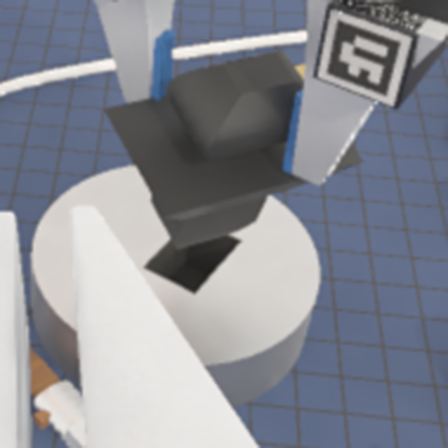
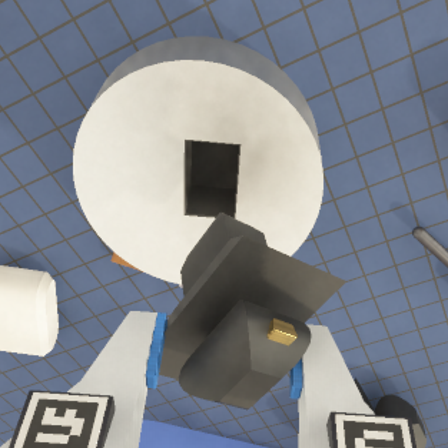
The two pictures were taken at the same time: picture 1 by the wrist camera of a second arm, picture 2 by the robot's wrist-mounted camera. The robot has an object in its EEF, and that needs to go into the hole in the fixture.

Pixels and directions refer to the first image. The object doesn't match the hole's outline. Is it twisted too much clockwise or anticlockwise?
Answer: clockwise
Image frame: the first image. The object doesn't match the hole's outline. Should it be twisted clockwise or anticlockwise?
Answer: anticlockwise
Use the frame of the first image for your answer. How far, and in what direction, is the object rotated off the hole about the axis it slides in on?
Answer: 30 degrees clockwise
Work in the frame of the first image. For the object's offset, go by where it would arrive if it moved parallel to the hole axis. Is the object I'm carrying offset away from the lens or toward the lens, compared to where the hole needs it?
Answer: It's offset toward the lens.
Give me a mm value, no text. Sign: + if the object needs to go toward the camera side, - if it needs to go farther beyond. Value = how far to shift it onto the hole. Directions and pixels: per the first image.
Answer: -9
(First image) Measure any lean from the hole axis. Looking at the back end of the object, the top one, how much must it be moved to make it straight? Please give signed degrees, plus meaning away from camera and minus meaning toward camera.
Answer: +10°
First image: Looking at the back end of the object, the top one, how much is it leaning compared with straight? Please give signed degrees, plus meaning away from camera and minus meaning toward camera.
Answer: -10°
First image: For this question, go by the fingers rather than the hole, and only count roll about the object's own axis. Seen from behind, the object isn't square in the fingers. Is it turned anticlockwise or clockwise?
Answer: clockwise
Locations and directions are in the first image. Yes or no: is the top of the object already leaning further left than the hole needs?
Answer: no
